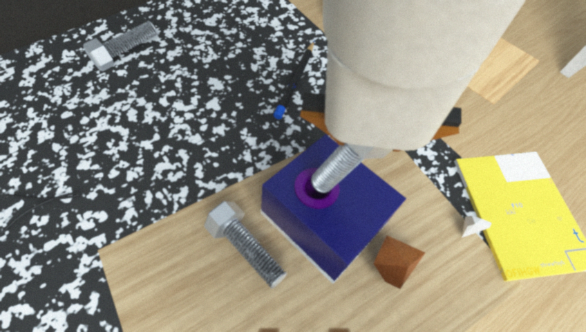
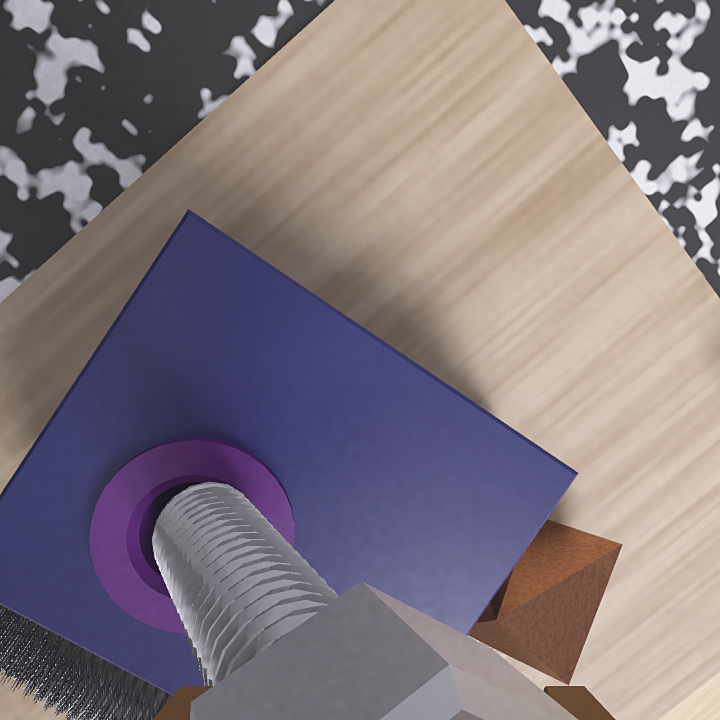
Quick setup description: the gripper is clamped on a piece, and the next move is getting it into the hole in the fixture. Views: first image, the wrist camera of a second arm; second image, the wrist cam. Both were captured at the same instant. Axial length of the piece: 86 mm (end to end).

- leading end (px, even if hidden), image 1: (321, 182)
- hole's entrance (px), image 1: (317, 186)
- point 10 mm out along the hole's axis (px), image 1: (319, 180)
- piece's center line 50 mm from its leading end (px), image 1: (351, 152)
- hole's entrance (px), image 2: (194, 538)
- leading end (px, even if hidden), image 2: (205, 532)
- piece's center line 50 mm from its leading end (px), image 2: (290, 666)
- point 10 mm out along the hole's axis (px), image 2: (188, 559)
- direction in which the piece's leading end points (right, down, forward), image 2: [-0.41, -0.09, 0.91]
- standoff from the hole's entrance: 4.1 mm
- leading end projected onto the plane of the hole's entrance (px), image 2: (207, 524)
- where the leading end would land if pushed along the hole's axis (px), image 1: (320, 184)
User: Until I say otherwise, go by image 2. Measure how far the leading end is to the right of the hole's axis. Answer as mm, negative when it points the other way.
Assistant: 1.8
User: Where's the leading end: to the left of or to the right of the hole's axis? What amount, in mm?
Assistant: right, 1.8 mm
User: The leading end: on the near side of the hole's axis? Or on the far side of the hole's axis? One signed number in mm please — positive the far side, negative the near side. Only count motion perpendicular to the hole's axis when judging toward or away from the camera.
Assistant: -3.3
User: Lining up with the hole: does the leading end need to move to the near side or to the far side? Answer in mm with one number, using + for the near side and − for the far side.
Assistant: -3.3
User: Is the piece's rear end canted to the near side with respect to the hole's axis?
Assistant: yes
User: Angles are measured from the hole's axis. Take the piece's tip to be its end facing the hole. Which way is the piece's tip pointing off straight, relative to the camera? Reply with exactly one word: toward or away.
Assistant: away
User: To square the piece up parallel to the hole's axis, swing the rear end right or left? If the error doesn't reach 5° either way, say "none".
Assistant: left
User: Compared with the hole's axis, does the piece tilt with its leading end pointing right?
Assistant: no
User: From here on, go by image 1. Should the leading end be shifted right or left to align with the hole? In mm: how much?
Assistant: left, 2.2 mm
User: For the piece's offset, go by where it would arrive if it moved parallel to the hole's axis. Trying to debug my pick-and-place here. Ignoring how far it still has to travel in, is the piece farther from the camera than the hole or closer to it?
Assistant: Farther
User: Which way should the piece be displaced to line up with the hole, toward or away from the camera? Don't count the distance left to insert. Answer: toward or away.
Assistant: toward
